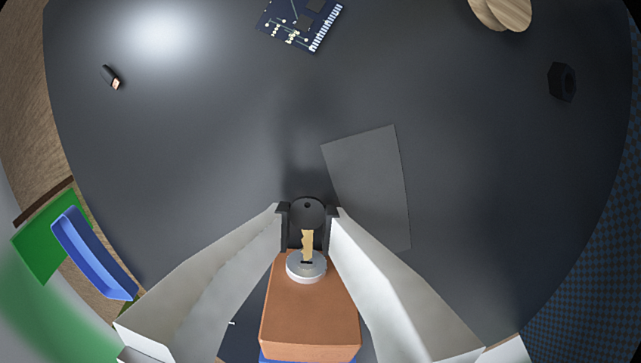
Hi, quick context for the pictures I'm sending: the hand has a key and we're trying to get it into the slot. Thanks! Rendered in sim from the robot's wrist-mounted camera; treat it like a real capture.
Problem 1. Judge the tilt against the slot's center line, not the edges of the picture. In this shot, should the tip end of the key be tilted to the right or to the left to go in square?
It should be tilted to the left.
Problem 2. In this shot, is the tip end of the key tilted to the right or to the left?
It's tilted to the right.
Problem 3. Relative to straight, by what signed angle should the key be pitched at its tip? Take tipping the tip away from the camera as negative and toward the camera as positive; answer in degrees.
-7.9°
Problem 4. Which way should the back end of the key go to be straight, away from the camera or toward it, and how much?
Toward the camera, 7.9 degrees.
